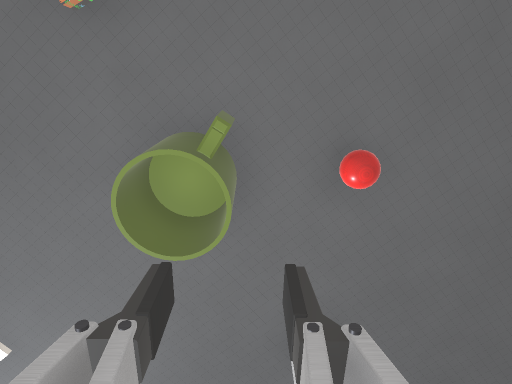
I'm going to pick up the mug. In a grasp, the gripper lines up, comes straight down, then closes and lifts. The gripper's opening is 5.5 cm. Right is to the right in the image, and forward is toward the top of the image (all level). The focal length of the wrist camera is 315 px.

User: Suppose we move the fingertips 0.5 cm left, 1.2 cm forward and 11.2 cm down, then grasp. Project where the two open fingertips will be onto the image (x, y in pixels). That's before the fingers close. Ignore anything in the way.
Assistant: [198, 188] and [265, 189]

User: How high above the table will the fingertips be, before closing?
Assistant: 3.2 cm

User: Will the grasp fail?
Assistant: No.
